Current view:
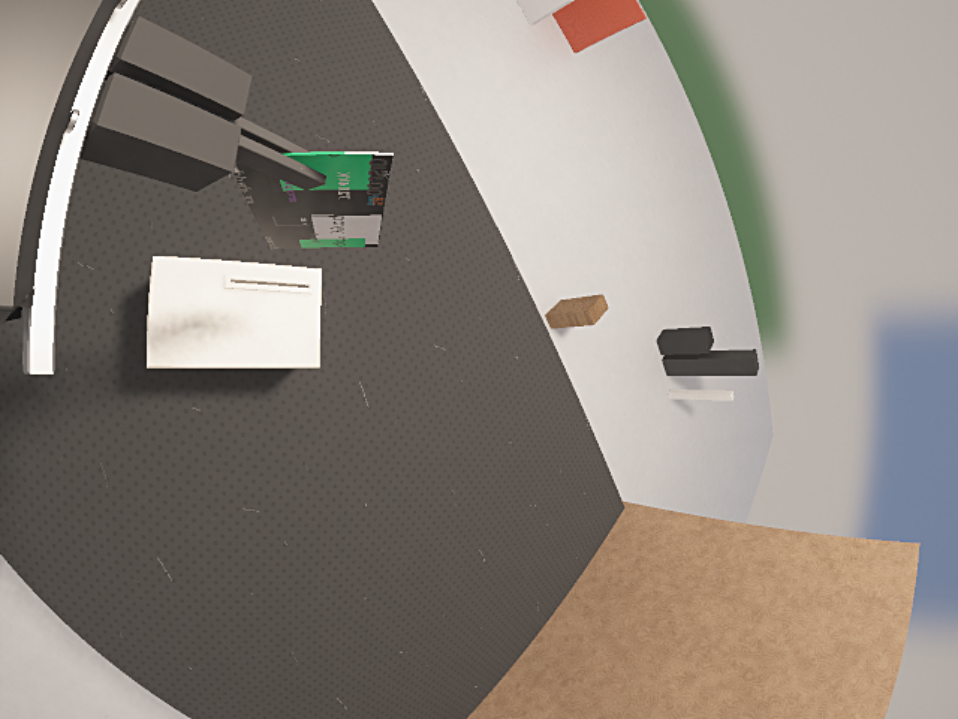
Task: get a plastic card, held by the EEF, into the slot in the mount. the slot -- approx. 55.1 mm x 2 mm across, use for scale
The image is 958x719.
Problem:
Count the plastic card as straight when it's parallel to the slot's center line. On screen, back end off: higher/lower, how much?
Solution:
Higher, 4°
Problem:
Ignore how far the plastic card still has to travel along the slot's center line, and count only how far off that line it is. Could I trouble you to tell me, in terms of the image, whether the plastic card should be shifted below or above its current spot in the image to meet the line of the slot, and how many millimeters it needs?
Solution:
Below, 4.4 mm
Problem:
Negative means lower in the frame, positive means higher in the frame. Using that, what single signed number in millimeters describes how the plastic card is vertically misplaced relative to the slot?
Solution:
+4.4 mm
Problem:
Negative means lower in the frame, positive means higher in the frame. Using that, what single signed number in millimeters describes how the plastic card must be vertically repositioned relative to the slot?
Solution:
-4.4 mm
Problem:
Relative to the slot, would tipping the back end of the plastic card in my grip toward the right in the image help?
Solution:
Yes
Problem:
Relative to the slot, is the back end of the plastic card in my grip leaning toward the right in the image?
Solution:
No
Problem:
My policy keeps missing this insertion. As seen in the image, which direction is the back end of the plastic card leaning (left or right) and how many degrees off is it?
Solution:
Left, 24 degrees
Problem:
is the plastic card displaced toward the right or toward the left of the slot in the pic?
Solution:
toward the right
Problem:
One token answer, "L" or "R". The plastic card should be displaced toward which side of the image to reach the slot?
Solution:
L
